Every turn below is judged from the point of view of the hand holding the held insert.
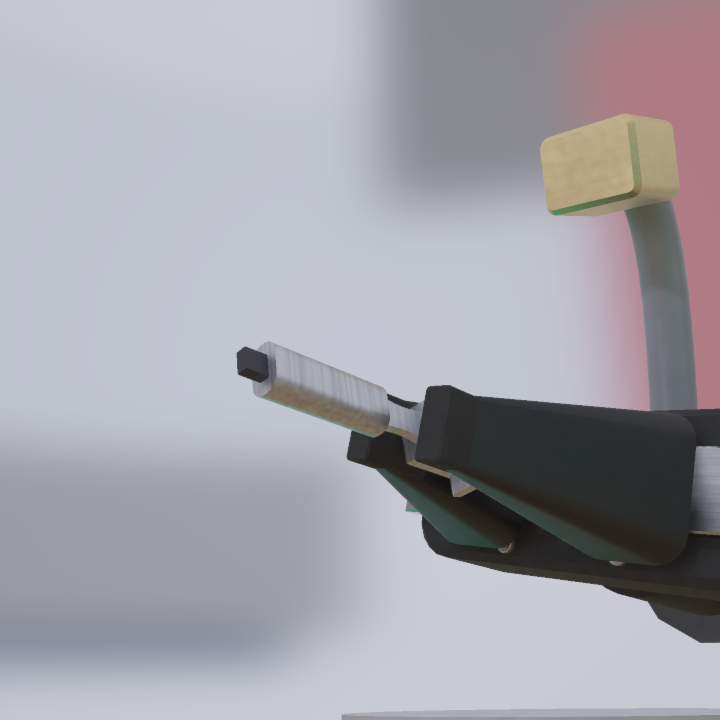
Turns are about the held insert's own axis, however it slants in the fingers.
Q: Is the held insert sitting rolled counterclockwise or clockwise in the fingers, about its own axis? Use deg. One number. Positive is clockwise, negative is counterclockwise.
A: 25
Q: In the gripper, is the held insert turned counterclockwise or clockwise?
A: clockwise
